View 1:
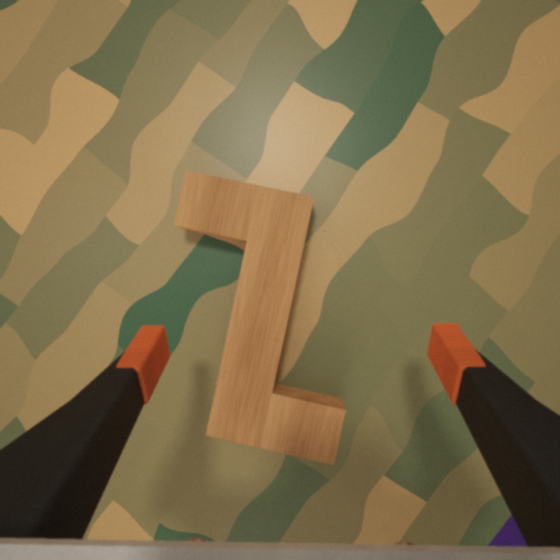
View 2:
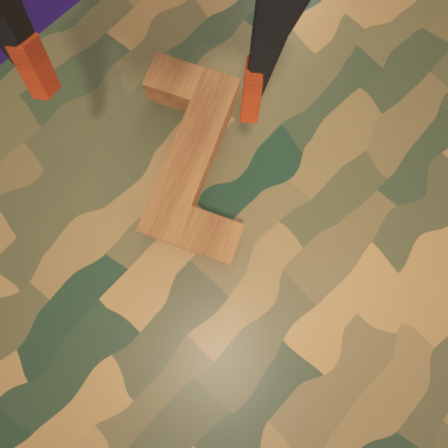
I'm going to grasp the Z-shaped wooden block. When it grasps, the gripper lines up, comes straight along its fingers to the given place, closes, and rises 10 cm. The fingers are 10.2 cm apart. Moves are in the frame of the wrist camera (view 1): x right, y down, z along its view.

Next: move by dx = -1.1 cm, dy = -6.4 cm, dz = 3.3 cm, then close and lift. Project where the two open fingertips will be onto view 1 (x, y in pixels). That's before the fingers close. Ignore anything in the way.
(165, 198) and (377, 193)

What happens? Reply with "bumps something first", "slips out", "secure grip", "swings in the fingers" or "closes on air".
closes on air

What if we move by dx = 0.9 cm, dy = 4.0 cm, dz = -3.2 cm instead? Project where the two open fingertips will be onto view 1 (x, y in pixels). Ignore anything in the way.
(165, 487) and (501, 491)

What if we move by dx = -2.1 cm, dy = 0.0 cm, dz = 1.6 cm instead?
(131, 335) and (365, 333)
